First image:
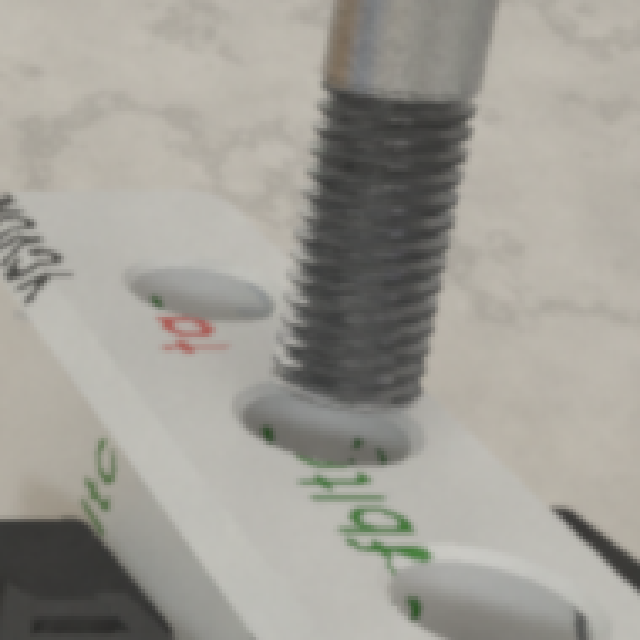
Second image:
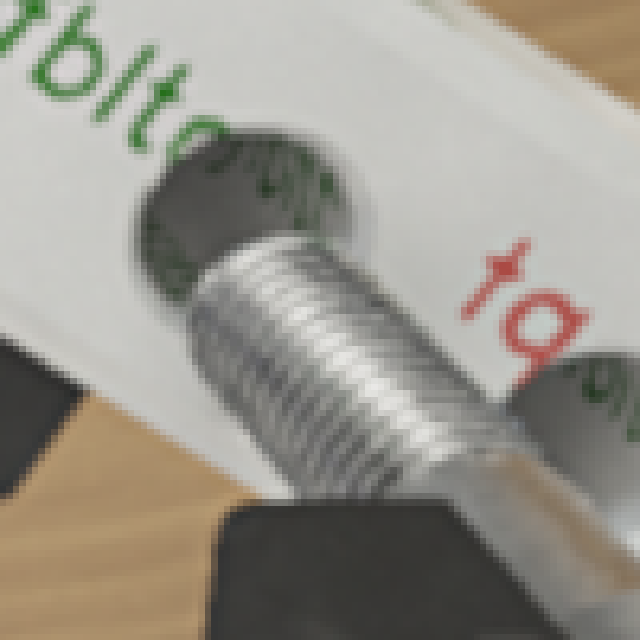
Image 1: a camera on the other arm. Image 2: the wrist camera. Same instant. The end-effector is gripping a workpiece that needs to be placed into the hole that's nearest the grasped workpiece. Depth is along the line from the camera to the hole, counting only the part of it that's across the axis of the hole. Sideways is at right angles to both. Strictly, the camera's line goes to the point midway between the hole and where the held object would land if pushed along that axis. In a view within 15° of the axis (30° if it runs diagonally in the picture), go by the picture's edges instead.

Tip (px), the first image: (342, 389)
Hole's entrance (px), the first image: (326, 421)
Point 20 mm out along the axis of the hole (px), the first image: (381, 166)
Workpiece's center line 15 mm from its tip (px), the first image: (378, 194)
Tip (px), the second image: (278, 317)
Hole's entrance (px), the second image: (249, 236)
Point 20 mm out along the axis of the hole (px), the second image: (386, 388)
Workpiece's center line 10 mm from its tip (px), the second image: (358, 409)
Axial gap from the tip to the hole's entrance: 0.7 mm
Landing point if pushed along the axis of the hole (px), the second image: (274, 312)
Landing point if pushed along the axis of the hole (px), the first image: (341, 397)
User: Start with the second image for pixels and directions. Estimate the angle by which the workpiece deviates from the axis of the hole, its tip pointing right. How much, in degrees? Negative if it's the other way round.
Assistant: -4
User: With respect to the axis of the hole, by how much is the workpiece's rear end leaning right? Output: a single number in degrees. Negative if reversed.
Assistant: 4
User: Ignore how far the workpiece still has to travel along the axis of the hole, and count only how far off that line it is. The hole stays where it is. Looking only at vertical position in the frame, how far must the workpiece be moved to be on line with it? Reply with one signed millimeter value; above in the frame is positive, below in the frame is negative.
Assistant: +4.1 mm
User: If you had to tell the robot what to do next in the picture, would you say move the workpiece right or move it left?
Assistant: I'd say move it left.
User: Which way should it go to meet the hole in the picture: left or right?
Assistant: Left
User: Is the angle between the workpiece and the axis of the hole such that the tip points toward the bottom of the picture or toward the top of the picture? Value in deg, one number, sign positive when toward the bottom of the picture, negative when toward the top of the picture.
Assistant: -5
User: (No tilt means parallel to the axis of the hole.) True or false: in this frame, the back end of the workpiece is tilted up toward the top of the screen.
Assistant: False
